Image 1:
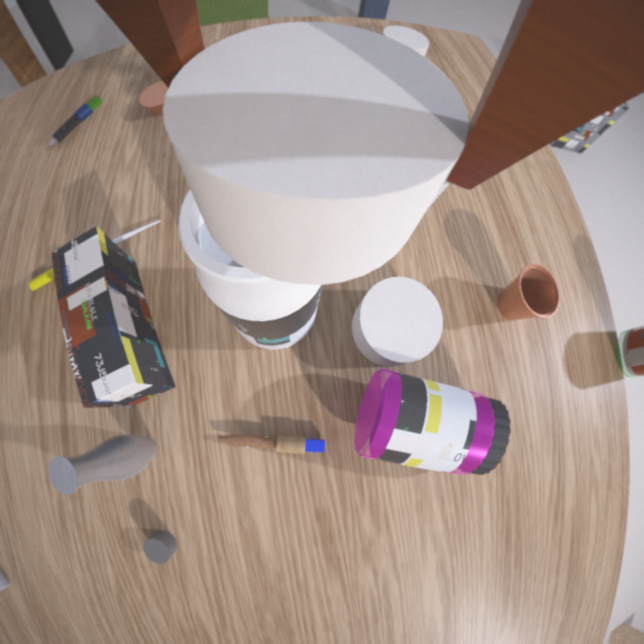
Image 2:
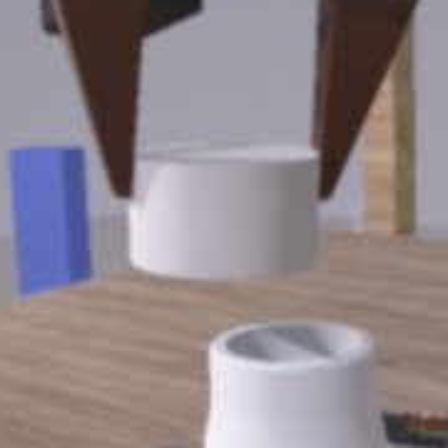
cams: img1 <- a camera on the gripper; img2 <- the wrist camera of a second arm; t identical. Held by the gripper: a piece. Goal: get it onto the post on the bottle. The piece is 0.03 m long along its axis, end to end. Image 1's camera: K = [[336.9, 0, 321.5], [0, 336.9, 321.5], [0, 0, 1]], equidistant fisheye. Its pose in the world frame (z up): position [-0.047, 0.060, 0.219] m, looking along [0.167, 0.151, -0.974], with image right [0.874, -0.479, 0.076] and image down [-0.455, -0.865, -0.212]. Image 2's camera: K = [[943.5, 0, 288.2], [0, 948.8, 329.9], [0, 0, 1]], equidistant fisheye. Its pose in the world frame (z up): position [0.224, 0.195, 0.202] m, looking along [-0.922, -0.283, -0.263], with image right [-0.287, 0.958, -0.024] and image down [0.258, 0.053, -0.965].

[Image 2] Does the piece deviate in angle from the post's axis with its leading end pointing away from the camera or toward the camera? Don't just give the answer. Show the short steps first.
If it were straight, the piece would be seen about 79° from end-on
It's seen about 77° from end-on
Its tail end leans 79 - 77 = 2° toward the camera, so its leading end points away from the camera
Final answer: away

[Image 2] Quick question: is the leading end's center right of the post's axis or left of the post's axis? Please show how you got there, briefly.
Leading end at (224, 257), post at (293, 341)
Gap along the axis ≈ 27.0 mm
Pushed straight on, it lands at (228, 349)
Its miss has a component of 65.3 px left
Scale that way ≈ 3.42 px/mm
Offset = 65.3 / 3.42 = 19.1 mm
Final answer: left

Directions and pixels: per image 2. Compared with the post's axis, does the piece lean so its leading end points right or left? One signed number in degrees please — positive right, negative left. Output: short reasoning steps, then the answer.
Leading end at (224, 257)
20 mm back along its center line: (224, 186)
If it were straight, that would be at (221, 186)
The difference has a component of 2.4 px right
At about 3.59 px/mm, that's 2.4 / 3.59 = 0.7 mm
Its tail end leans asin(0.7 / 20) = 2° that way, so its leading end points left
Final answer: -2

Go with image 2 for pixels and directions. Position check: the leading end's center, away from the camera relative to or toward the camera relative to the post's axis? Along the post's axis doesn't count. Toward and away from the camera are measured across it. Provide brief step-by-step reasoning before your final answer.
Image 2: leading end at (224, 257), post at (293, 341)
Image 1: leading end at (310, 183), post at (251, 209)
Let g be the gap along the axis, d the offset away from image 2's camera, and s the offset to the right in image 2
s ≈ -19.1 mm
In image 2 it looks 24.2 mm out along the axis: 0.96 g + 0.27 d + 0.01 s = 24.2
In image 1 it looks 15.0 mm across the axis (right is positive): -0.85 d - 0.53 s = 15.0
Solving: g = 27.0 mm, d = -5.7 mm
Final answer: toward

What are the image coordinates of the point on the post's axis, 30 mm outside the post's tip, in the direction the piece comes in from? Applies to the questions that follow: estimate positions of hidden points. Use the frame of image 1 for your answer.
(238, 147)

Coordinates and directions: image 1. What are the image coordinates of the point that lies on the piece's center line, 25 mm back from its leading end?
(317, 100)

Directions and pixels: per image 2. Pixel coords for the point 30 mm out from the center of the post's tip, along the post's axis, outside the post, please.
(290, 241)

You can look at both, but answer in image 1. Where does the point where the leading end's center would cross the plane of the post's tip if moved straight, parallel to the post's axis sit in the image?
(306, 233)

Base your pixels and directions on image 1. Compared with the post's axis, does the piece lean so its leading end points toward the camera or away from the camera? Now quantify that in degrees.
toward, 3°

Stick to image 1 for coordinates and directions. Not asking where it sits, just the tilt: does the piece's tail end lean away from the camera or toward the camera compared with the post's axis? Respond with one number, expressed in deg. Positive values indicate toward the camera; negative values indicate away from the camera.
-3

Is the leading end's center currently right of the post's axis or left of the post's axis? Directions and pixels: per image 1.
right

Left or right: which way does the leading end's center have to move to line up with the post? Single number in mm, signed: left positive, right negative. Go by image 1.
16.7
